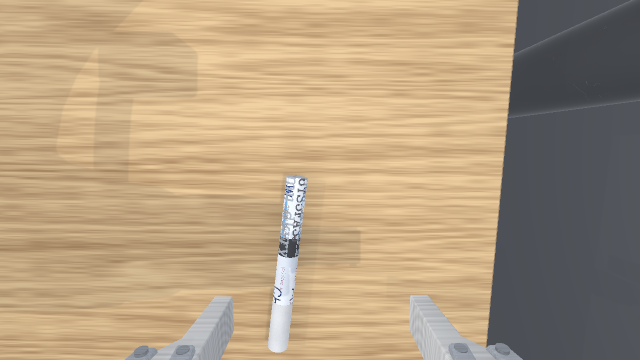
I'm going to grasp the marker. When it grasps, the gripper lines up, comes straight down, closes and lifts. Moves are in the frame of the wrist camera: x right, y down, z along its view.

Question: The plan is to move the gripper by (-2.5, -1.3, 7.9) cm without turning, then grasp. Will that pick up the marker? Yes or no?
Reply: Yes
